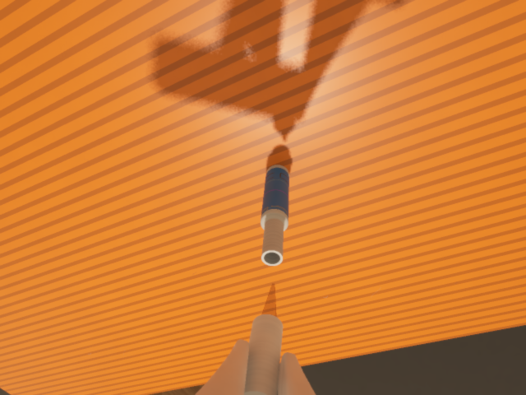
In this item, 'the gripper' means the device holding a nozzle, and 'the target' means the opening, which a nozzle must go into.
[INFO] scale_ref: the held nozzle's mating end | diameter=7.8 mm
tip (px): x=273, y=284
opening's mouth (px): x=272, y=258
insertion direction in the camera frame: [0.07, -0.57, 0.82]
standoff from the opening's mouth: 22 mm
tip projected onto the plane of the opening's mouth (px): x=275, y=253
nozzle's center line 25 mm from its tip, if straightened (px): x=270, y=328
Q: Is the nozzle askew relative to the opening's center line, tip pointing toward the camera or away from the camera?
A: away
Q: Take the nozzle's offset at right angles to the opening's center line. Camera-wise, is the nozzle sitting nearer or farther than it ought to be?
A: nearer
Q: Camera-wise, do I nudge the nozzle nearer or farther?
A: farther
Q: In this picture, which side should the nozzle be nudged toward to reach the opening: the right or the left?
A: It should be nudged toward the left.
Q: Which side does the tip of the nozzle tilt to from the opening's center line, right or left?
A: right
